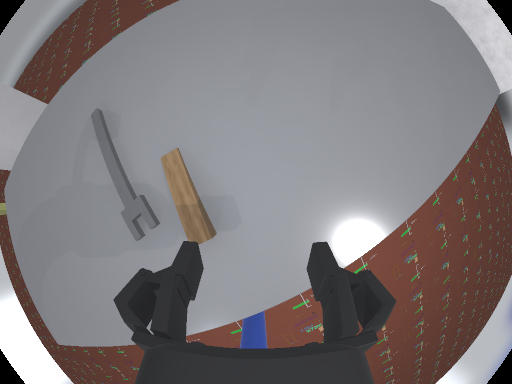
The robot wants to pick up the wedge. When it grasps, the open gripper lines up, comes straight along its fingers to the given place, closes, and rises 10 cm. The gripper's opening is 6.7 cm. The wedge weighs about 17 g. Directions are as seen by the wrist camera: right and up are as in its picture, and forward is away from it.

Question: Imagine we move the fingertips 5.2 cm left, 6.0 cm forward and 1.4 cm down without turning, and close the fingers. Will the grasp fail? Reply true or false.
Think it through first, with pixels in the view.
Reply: Open fingertips: [169, 246] and [235, 250]
Their height above the table: 1.2 cm
Way in: clear.
The fingers overlap it by 0.7 cm from their tips.
They meet a corner or a slope.
That's too steep for friction to hold.
Answer: true
